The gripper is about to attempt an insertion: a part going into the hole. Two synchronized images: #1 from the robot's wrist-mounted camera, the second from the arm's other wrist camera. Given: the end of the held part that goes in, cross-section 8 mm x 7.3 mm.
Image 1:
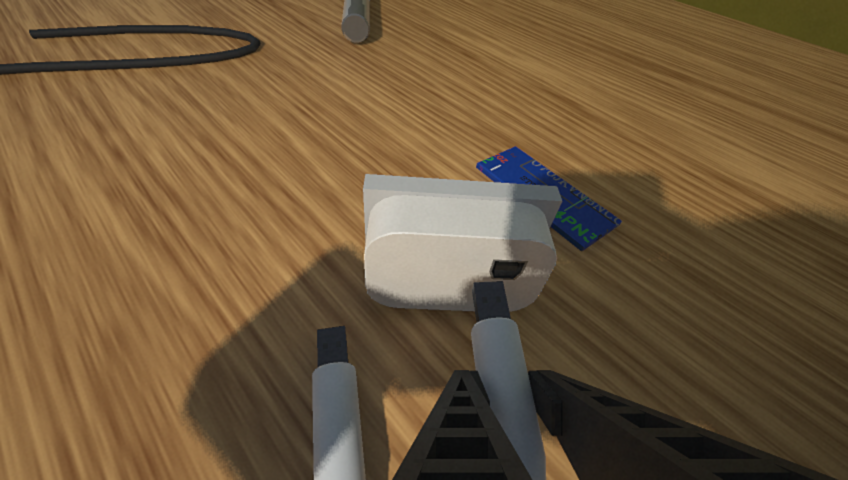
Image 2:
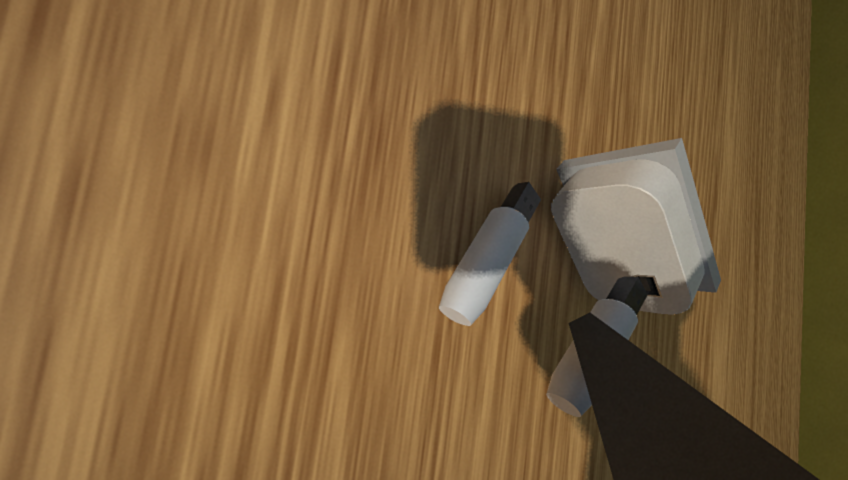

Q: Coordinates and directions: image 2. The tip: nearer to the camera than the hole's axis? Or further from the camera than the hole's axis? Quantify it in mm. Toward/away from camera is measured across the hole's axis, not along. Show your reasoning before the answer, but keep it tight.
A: Image 2: tip at (632,284), hole at (644,285)
Image 1: tip at (486,288), hole at (506,270)
Let g be the gap along the axis, d the offset away from image 2's camera, and s the offset to the right in image 2
s ≈ -3.2 mm
In image 2 it looks 1.3 mm out along the axis: 0.75 g + 0.66 d + 0.01 s = 1.3
In image 1 it looks -6.3 mm across the axis (right is positive): 0.62 d + 0.79 s = -6.3
Solving: g = 7.1 mm, d = -6.1 mm
=> 6.1 mm nearer
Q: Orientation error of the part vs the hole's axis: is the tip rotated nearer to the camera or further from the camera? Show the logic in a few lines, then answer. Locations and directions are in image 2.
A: Tip at (632,284)
30 mm back along its center line: (591,355)
If it were straight, that would be at (594,353)
The difference has a component of 3.6 px further from the camera
At about 1.69 px/mm, that's 3.6 / 1.69 = 2.1 mm
Its back end leans asin(2.1 / 30) = 4° that way, so its tip points nearer to the camera
=> Nearer
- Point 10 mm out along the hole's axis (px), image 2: (633,305)
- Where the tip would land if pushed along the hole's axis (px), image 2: (639,270)
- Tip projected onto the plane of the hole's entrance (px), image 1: (483,268)
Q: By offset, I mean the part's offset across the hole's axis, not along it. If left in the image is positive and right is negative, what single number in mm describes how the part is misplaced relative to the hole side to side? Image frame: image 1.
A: +6.4 mm
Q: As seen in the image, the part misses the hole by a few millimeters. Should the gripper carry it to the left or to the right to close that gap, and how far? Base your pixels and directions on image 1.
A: To the right, 6.4 mm
